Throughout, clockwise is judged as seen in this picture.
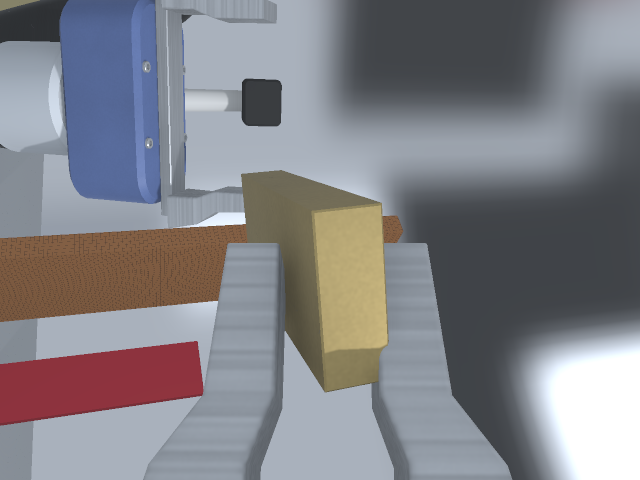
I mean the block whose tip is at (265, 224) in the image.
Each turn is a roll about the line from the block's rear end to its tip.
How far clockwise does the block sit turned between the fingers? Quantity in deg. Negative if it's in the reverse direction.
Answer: -4
